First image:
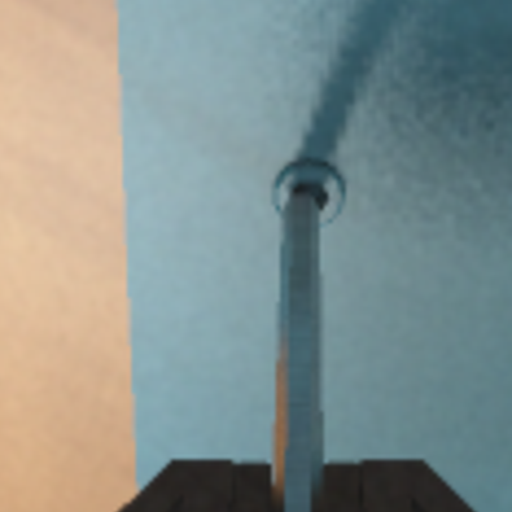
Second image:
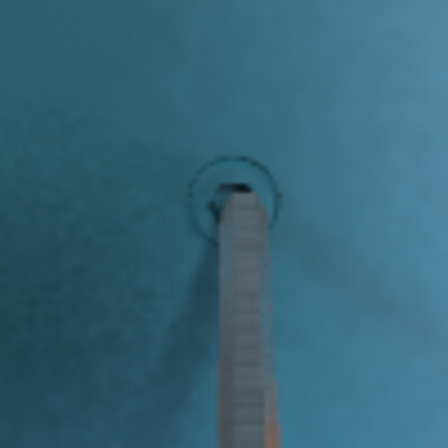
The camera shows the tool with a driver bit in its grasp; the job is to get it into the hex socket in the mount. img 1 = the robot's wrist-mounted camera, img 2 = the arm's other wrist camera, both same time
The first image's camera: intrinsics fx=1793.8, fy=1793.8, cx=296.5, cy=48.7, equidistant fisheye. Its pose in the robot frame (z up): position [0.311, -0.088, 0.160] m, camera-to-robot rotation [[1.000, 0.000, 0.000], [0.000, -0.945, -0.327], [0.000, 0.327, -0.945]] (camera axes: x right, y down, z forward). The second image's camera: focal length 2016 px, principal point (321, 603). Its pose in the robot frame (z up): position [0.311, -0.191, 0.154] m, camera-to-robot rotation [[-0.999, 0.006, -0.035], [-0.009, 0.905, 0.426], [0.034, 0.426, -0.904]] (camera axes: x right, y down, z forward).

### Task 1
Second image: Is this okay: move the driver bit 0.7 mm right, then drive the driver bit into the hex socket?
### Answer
Not yet. That move goes the wrong way. Swing the driver bit's back end 2.7° up in the image, pivoting on its tip. Shift the driver bit 0.7 mm left. Then slide it straight in.
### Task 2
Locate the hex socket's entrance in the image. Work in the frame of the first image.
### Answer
(309, 197)
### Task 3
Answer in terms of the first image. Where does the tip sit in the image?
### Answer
(300, 207)
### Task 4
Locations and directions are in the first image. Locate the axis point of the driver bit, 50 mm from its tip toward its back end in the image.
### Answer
(298, 487)
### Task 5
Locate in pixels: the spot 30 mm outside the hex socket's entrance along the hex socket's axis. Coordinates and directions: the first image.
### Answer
(311, 355)
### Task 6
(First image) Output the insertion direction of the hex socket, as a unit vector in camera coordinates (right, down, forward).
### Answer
[0.00, -0.33, 0.95]
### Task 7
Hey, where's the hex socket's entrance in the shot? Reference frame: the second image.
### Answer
(233, 206)
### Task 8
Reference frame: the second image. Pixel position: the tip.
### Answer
(244, 212)
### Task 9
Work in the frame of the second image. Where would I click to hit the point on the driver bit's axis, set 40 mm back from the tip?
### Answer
(248, 430)
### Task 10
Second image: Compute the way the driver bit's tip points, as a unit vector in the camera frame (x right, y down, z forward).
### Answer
[-0.04, -0.47, 0.88]
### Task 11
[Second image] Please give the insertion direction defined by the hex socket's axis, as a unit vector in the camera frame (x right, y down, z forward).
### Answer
[-0.03, -0.43, 0.90]
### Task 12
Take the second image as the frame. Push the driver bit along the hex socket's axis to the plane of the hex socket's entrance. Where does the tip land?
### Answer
(244, 205)
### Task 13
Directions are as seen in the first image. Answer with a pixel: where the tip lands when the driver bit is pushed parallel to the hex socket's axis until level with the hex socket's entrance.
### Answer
(300, 198)
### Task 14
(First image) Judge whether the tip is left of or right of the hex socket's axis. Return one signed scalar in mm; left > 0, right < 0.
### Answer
0.7
